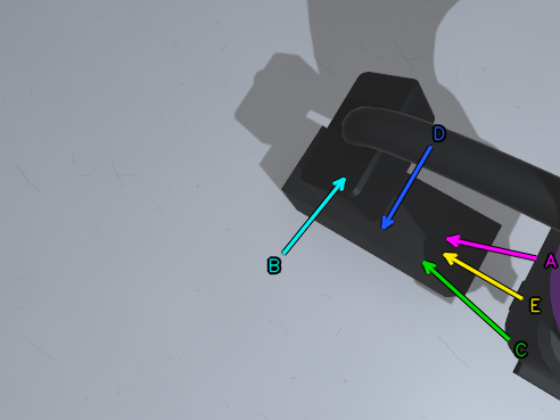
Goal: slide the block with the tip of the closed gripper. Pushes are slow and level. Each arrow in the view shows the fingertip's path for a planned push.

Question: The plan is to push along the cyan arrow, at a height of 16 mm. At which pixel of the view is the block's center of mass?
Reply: [387, 216]

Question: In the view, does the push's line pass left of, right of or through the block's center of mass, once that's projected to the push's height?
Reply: Left of it

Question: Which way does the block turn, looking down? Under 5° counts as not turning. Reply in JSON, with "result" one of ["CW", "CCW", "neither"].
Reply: {"result": "CW"}
